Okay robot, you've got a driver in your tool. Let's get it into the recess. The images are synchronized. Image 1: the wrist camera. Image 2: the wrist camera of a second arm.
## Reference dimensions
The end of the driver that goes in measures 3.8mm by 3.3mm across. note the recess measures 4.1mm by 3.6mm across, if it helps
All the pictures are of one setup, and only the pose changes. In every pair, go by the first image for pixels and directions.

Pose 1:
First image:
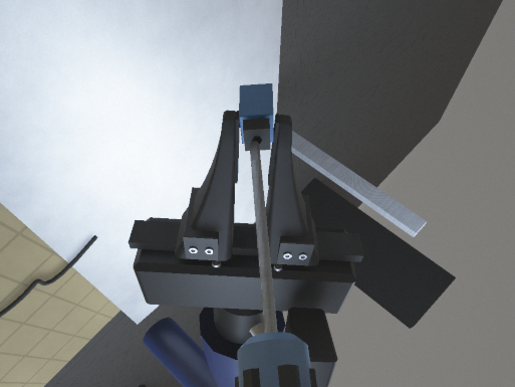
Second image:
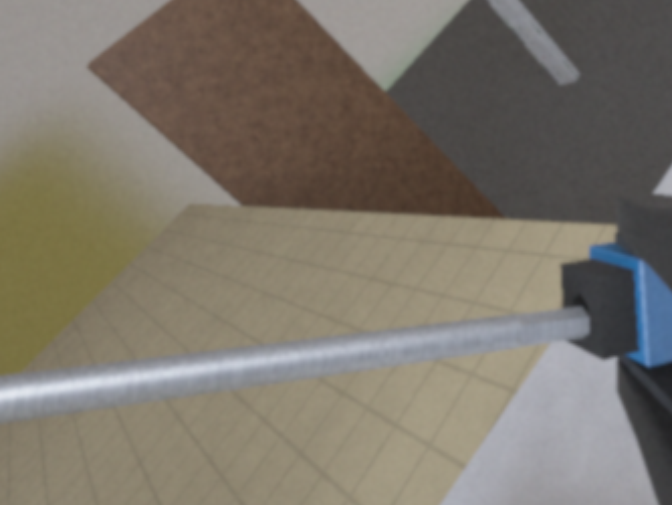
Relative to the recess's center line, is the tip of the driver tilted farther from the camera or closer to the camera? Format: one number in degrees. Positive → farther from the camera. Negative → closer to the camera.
0
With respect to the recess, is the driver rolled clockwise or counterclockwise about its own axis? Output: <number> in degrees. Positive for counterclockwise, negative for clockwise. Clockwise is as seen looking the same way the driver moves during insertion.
1
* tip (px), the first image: x=254, y=144

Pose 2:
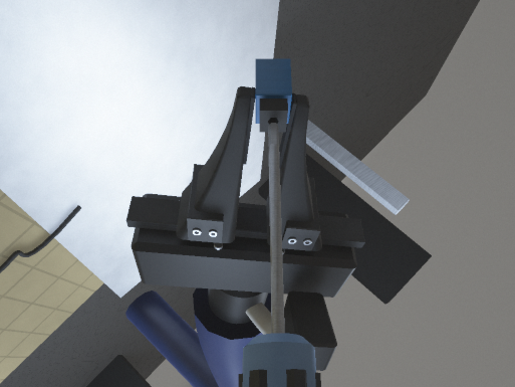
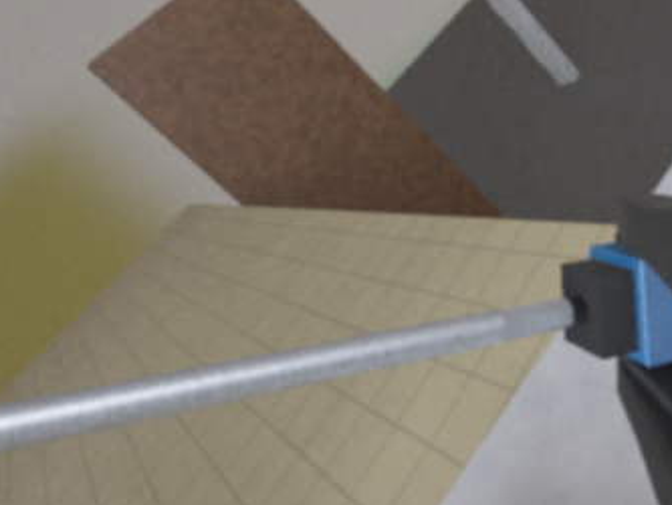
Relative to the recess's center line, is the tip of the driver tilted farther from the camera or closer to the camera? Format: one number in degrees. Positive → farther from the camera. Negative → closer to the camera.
0
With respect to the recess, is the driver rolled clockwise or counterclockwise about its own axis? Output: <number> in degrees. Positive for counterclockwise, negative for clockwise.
0
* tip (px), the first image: x=273, y=126

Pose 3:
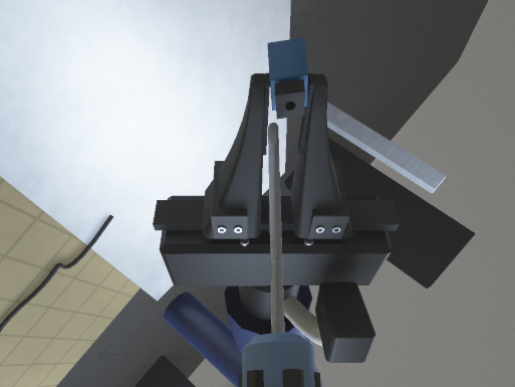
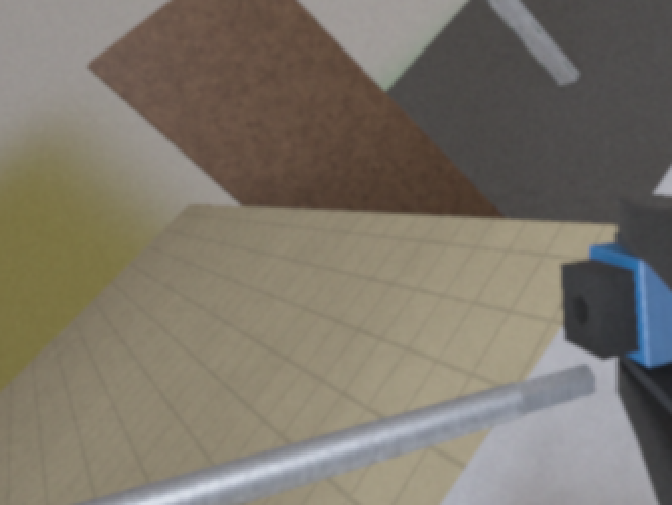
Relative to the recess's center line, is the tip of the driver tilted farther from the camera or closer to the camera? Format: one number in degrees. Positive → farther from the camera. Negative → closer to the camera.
1
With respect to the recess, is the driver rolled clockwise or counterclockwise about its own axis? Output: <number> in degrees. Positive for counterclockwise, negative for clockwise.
-2
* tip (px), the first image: x=273, y=126

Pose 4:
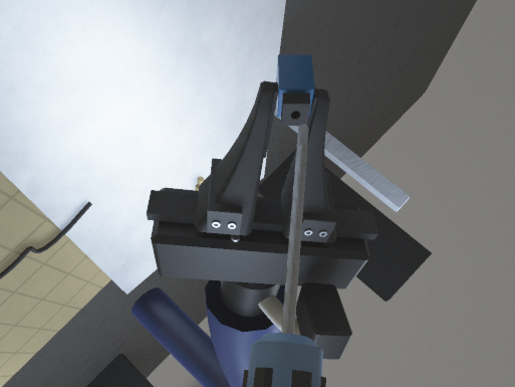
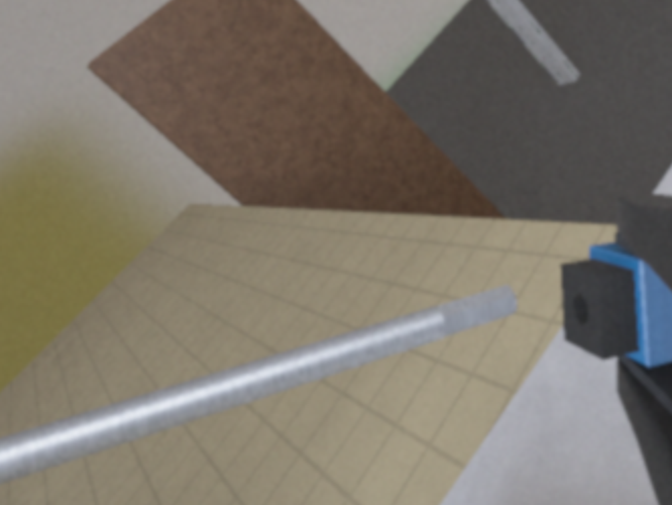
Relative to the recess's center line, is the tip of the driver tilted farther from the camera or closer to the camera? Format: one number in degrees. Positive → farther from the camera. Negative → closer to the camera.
1
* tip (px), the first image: x=303, y=127

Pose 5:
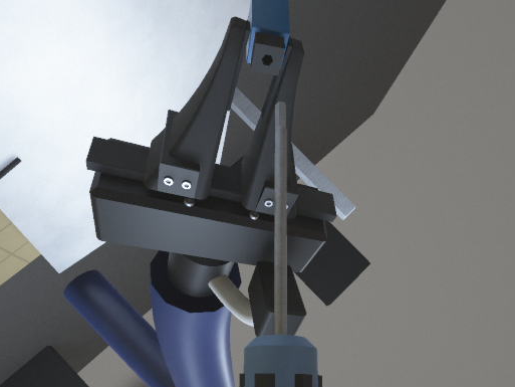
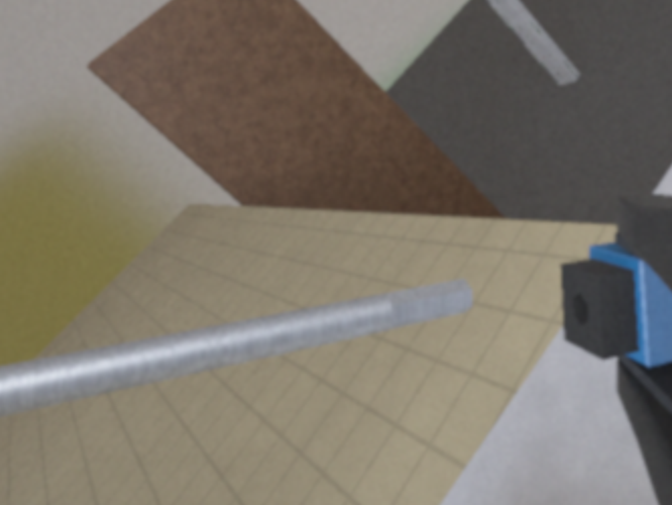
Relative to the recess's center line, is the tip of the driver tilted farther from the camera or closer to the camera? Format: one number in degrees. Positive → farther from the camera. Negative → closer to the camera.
-5
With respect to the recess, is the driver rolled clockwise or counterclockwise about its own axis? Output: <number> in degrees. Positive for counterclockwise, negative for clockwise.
0
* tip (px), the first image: x=280, y=105
